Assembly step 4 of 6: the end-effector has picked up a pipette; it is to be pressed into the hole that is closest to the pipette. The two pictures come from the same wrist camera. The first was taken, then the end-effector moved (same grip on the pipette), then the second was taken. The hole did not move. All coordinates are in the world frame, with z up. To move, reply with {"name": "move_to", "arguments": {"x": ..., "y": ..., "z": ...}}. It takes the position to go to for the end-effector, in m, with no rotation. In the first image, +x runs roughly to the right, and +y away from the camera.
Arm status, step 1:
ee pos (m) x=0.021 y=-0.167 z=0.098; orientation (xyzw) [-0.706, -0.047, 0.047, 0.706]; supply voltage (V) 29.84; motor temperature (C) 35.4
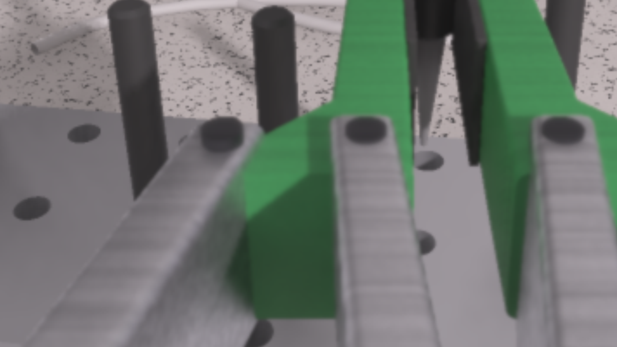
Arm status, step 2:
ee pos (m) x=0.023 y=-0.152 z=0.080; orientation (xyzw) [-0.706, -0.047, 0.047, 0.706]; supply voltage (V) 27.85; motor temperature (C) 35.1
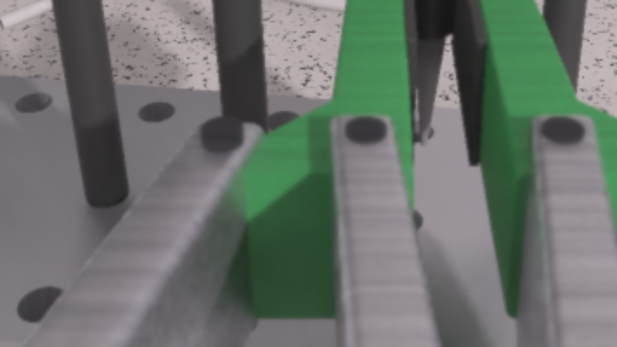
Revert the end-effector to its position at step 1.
{"name": "move_to", "arguments": {"x": 0.021, "y": -0.167, "z": 0.098}}
